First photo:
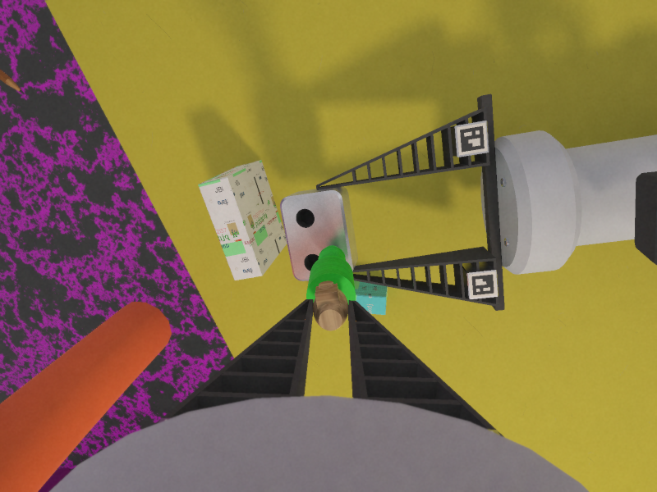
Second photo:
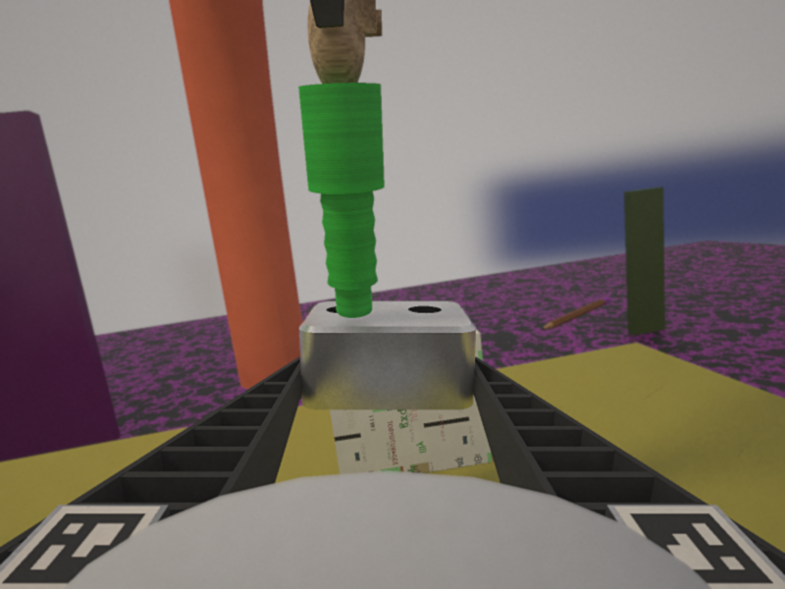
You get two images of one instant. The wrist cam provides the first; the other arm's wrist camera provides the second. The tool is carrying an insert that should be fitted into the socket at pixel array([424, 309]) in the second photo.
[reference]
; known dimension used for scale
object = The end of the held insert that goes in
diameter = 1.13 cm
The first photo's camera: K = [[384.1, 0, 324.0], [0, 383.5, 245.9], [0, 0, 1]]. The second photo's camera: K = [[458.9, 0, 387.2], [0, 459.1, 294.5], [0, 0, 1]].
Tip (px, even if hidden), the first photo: (332, 254)
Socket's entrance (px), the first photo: (305, 218)
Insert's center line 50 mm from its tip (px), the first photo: (331, 284)
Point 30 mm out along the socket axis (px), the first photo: (290, 229)
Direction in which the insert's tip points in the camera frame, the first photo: [0.03, -0.27, 0.96]
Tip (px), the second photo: (354, 310)
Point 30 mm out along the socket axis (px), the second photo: (426, 221)
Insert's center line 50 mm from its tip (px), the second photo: (343, 144)
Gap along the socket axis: 2.6 mm
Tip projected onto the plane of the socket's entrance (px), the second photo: (354, 318)
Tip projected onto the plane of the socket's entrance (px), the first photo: (332, 253)
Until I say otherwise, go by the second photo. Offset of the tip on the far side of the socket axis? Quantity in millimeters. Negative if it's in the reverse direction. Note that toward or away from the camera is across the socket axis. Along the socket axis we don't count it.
-13.5
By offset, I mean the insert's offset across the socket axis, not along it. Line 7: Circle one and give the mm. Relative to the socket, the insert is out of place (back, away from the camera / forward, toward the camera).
Forward, toward the camera, 13.5 mm
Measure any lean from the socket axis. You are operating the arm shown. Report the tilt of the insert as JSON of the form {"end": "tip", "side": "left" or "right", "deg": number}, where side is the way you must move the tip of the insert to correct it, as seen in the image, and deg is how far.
{"end": "tip", "side": "left", "deg": 1.8}
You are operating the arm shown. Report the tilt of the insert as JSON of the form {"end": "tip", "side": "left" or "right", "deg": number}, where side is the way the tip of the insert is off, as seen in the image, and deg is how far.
{"end": "tip", "side": "right", "deg": 1.8}
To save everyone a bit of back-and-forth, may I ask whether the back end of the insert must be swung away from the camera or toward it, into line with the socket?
Away
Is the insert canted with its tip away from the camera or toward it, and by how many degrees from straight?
Tip away from the camera, 10.3°
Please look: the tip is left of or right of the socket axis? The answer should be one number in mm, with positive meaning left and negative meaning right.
23.1
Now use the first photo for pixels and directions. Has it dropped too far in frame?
Yes
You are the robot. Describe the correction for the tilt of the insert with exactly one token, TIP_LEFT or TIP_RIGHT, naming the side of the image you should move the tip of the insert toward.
TIP_RIGHT
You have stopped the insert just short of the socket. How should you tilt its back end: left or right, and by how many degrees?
Left, 10.5°
